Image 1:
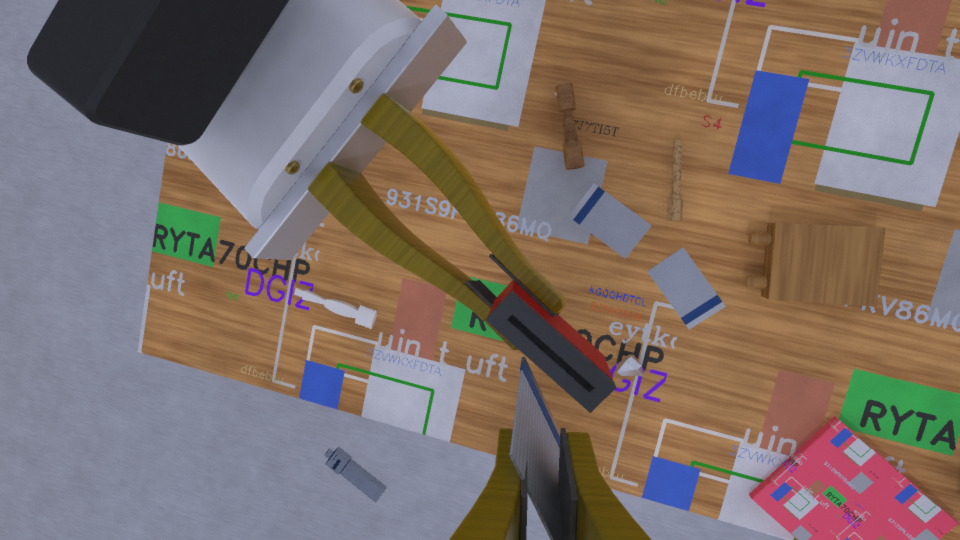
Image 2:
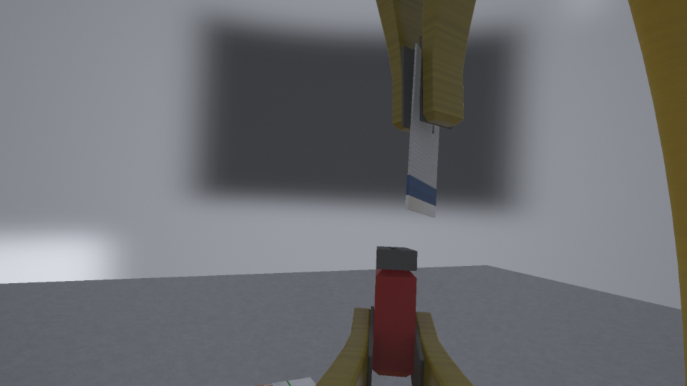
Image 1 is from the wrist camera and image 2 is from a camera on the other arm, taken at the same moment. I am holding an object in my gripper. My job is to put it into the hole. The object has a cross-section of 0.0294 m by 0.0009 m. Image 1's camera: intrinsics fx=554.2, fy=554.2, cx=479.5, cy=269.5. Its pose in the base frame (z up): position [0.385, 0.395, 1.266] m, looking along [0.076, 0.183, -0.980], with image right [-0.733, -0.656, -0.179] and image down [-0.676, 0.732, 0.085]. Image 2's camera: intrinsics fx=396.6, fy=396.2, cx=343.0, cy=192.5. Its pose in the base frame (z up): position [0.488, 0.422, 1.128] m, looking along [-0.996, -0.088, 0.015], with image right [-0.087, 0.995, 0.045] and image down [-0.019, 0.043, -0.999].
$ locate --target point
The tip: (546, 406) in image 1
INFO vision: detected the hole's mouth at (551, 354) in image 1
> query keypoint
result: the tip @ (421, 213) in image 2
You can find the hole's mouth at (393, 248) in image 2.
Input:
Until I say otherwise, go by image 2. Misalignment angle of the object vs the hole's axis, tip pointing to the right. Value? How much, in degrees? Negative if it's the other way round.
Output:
-1

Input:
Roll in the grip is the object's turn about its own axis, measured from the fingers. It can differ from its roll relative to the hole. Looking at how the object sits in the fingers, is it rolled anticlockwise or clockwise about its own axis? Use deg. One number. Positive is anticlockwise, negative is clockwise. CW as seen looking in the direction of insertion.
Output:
+26

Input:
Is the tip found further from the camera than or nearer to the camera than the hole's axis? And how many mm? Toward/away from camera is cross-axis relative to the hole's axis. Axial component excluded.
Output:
Further, 6.9 mm

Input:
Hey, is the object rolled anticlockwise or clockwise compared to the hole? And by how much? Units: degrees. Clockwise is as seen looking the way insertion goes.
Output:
Clockwise, 23°

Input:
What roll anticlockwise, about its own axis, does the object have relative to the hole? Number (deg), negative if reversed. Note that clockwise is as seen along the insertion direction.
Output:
-23

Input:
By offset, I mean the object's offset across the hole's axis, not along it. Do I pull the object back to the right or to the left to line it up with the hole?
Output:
left
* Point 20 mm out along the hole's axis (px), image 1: (552, 378)
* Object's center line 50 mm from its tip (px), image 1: (547, 527)
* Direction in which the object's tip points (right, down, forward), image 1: [0.12, -0.17, 0.98]
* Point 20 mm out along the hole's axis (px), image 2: (396, 183)
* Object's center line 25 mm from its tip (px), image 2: (425, 137)
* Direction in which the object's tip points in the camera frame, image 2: [-0.08, 0.99, -0.12]
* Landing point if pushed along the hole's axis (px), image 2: (420, 249)
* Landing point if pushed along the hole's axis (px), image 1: (546, 391)
